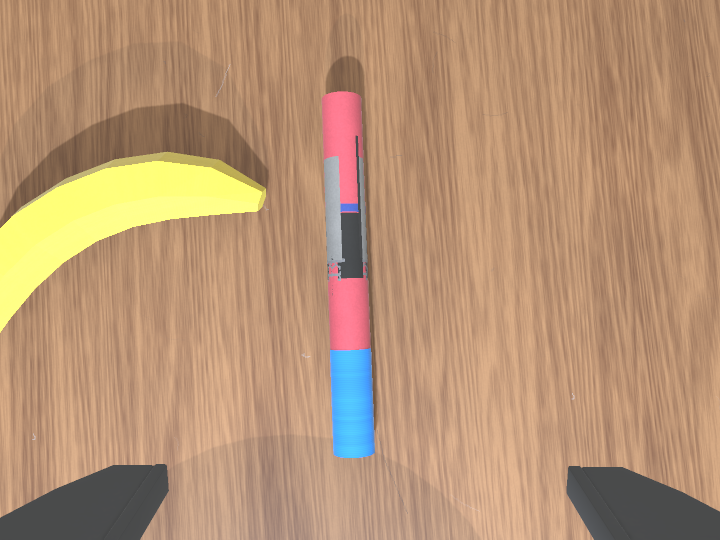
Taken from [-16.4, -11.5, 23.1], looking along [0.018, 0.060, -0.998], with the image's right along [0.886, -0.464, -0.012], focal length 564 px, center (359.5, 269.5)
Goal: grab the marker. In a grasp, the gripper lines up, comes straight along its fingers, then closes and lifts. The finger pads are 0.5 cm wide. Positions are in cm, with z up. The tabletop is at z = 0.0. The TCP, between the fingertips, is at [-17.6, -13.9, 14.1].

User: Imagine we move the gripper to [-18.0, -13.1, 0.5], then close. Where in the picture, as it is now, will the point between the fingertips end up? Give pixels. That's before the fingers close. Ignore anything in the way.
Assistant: [348, 358]

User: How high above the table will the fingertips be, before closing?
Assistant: 0.5 cm

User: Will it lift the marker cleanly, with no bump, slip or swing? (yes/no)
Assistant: yes
